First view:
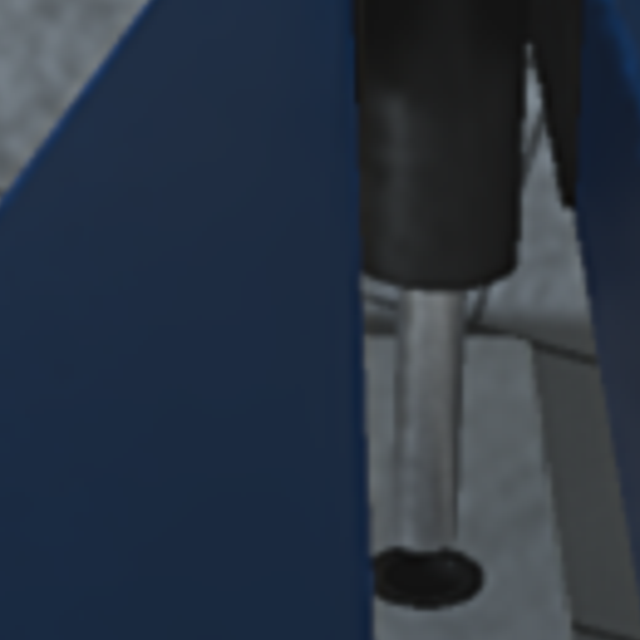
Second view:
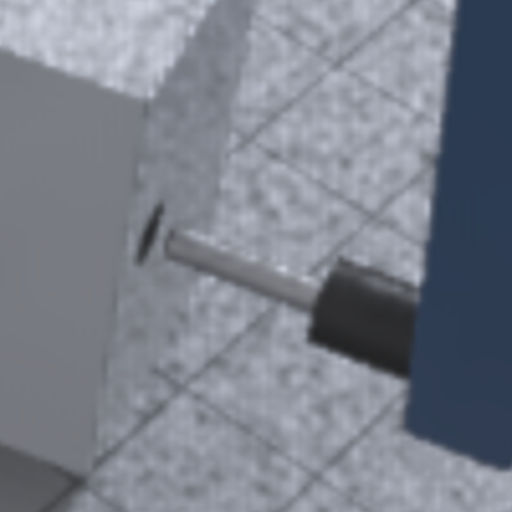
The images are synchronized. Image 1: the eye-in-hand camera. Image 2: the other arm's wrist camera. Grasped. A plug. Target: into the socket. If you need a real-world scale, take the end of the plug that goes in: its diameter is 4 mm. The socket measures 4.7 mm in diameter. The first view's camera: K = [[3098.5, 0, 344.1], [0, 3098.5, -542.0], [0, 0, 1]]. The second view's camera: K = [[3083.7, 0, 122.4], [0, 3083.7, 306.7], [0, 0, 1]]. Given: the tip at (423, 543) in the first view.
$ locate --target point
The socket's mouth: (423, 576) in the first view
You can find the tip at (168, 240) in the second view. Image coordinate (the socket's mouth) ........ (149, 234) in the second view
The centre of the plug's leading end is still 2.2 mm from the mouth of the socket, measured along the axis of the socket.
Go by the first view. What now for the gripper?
It's lined up and straight, so slide it straight in.
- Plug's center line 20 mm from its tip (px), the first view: (434, 222)
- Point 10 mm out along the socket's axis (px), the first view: (427, 418)
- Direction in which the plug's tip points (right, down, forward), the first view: [-0.03, 0.99, 0.17]
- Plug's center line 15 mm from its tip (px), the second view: (297, 289)
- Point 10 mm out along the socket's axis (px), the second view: (235, 266)
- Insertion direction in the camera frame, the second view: [-0.92, -0.35, 0.19]
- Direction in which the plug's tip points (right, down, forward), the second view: [-0.91, -0.36, 0.19]
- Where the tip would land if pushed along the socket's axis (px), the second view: (149, 233)
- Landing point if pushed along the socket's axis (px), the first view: (422, 577)
